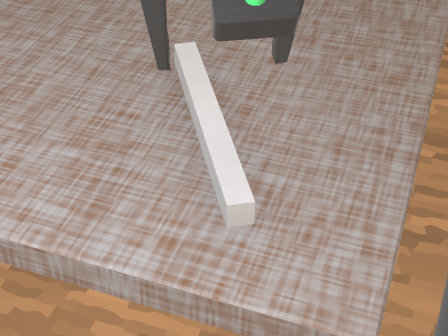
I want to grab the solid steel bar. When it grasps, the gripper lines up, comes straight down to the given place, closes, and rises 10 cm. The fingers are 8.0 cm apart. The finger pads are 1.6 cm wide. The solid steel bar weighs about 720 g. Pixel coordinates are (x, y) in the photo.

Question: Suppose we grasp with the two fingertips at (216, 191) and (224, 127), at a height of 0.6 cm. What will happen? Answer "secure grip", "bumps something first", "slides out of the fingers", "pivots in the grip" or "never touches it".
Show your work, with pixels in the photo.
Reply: Way in: a finger hits the solid steel bar at (217, 177).
Answer: bumps something first
